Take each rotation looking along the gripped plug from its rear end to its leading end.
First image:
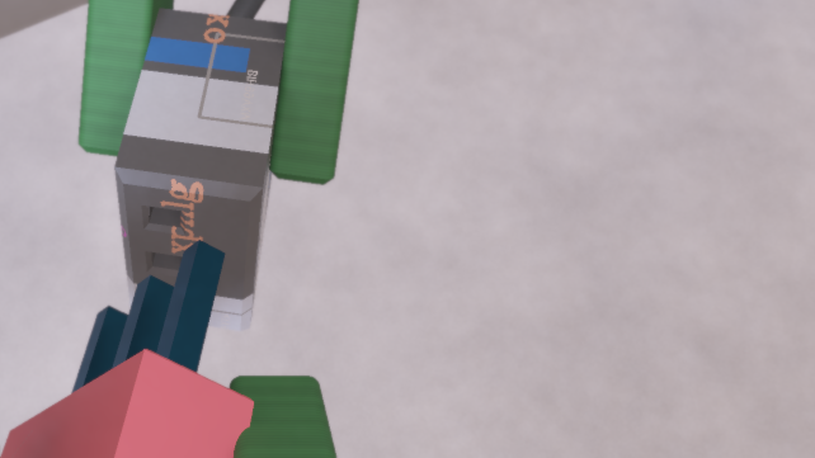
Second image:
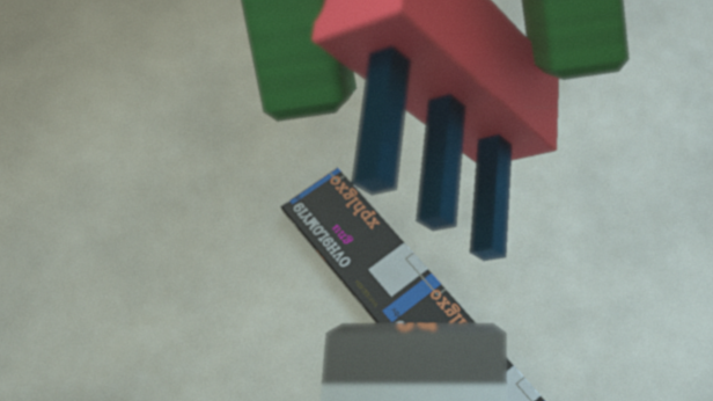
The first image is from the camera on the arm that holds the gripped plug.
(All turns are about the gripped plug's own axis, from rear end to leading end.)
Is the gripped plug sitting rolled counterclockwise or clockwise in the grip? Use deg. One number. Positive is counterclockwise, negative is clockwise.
-31
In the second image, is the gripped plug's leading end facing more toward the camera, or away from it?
Toward
